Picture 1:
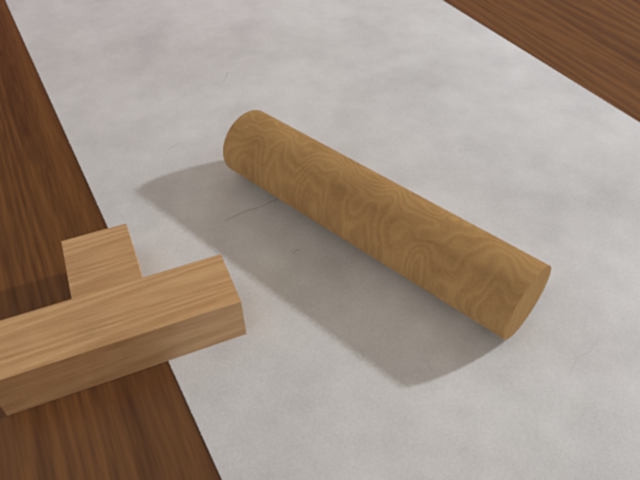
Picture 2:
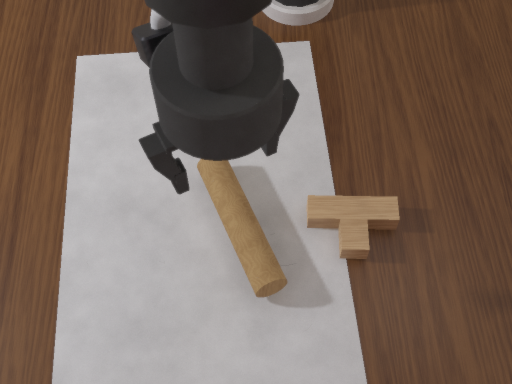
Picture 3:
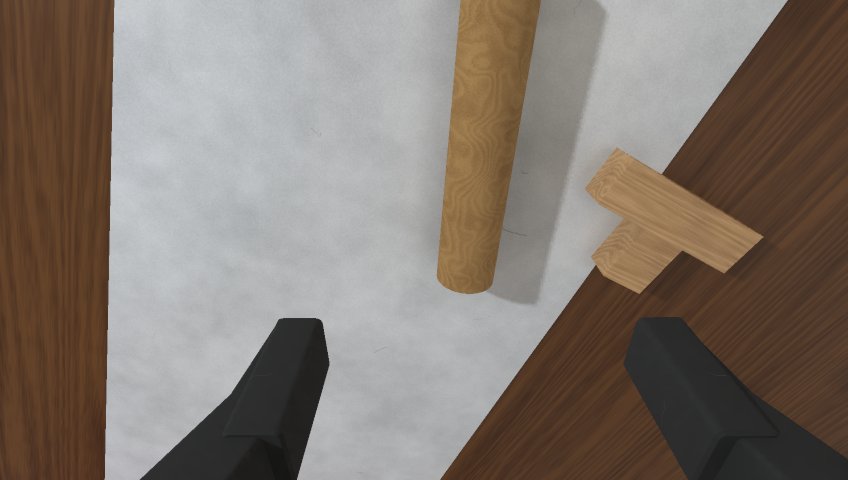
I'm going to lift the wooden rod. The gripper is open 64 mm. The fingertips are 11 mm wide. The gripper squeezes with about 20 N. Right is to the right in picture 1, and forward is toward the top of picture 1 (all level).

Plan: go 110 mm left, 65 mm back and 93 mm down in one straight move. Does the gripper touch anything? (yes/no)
no
